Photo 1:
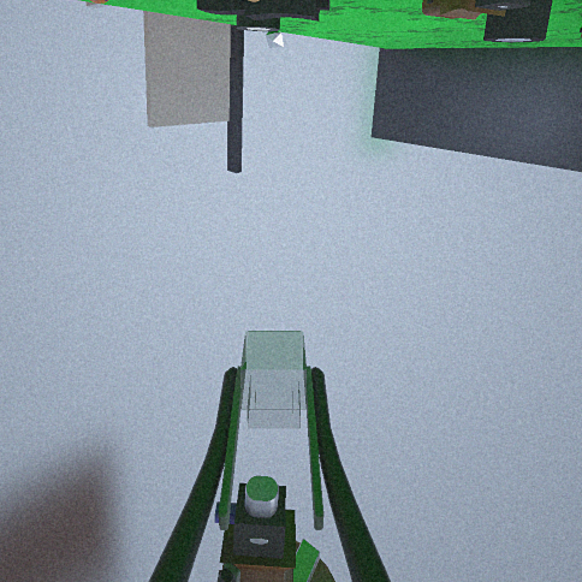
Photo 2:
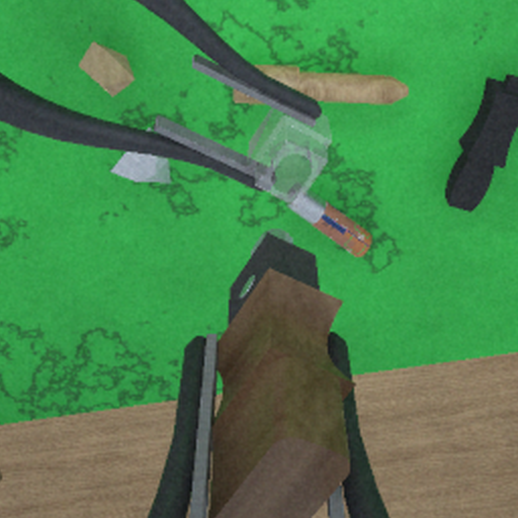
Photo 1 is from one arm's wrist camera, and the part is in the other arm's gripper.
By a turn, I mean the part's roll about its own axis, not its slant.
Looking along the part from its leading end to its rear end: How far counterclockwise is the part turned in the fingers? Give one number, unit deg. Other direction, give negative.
+31
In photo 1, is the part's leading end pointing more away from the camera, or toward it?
toward
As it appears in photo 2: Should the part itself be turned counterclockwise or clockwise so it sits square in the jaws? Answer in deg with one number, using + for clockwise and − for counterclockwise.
-31
